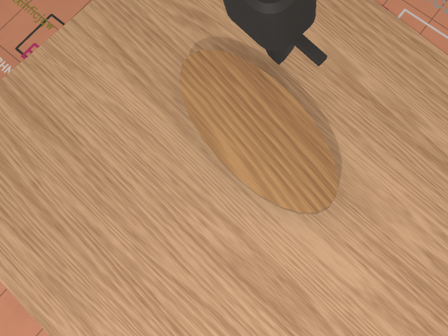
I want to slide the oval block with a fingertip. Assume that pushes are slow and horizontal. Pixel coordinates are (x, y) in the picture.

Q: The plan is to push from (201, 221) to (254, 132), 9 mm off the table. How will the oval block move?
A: It slides along with almost no turn.
